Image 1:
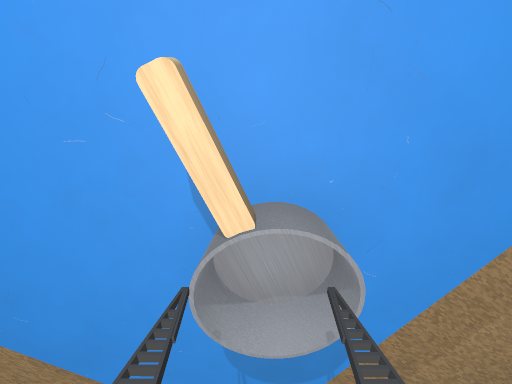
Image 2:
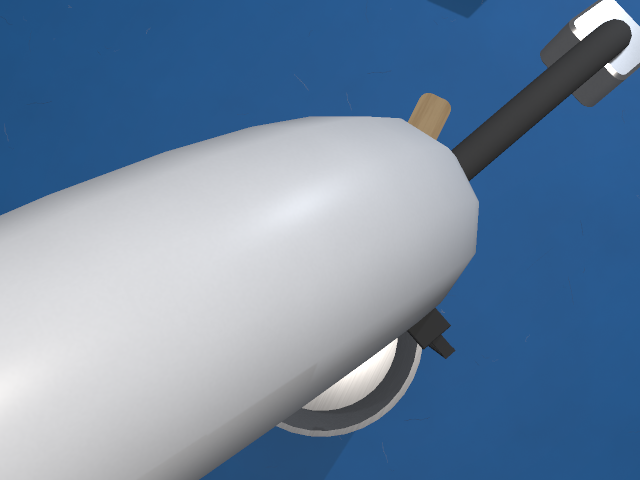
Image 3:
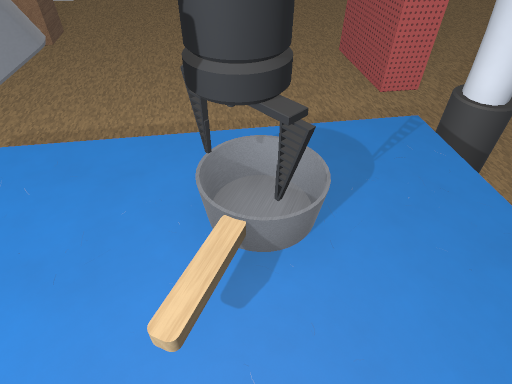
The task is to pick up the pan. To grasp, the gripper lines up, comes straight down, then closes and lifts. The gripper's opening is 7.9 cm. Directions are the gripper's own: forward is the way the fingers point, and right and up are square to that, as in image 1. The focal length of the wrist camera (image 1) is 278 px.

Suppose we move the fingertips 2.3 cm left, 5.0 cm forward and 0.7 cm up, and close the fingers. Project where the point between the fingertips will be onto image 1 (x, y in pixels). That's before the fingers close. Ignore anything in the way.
(226, 230)

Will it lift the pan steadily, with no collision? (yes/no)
no
